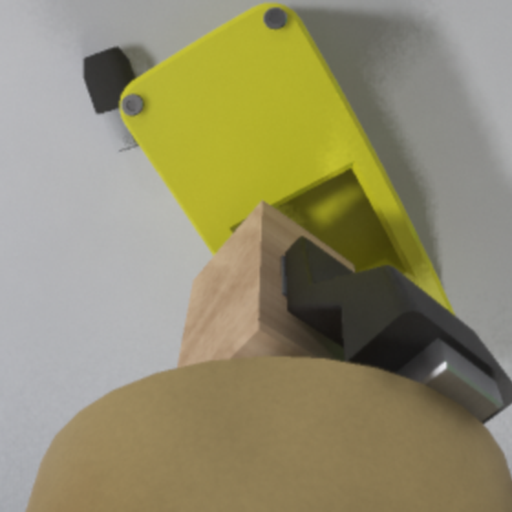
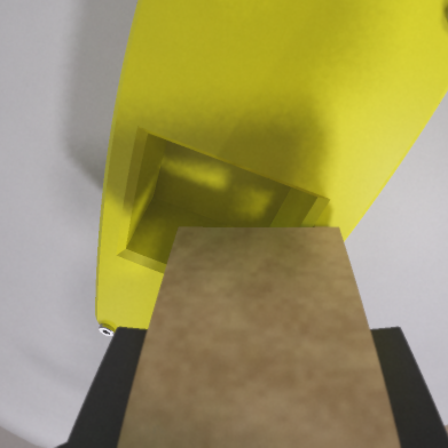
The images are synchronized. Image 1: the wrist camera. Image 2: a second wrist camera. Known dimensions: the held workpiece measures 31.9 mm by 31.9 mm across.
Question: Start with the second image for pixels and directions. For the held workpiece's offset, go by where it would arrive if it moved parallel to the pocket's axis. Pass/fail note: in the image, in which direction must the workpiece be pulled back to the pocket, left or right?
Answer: Left
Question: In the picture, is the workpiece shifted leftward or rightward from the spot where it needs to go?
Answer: It's shifted rightward.
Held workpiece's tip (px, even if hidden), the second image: [258, 282]
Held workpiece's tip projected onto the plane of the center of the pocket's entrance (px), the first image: [273, 263]
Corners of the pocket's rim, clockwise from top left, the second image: [144, 137], [318, 202], [254, 300], [123, 253]
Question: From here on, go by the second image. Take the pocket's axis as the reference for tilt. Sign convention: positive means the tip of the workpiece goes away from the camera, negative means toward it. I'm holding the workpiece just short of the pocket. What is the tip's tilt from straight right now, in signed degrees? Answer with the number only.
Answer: 7.6
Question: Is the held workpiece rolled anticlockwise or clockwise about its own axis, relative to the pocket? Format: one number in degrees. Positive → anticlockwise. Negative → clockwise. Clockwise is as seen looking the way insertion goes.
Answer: 21.3
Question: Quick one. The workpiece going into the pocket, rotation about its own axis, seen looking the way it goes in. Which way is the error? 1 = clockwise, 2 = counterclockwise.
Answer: 2
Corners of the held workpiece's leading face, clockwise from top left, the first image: [263, 202], [348, 263], [280, 329], [198, 277]
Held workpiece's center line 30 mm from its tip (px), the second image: [258, 402]
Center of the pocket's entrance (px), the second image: [206, 232]
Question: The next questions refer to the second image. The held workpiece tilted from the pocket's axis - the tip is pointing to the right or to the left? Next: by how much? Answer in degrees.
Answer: Left, 4.6°
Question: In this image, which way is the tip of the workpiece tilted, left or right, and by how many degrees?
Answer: Left, 4.6 degrees
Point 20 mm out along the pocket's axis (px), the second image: [184, 305]
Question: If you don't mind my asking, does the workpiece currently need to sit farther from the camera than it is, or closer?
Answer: closer
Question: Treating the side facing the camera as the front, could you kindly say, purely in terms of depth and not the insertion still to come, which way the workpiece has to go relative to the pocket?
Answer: Toward the front
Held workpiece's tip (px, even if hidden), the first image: [272, 270]
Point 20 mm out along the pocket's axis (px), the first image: [329, 282]
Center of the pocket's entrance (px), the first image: [325, 252]
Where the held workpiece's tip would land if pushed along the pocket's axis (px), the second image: [261, 265]
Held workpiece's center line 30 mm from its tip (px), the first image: [272, 338]
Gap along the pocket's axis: 5.1 mm
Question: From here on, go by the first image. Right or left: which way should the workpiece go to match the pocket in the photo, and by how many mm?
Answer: Right, 14.9 mm
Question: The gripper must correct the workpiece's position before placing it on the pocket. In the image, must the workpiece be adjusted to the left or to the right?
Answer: To the right
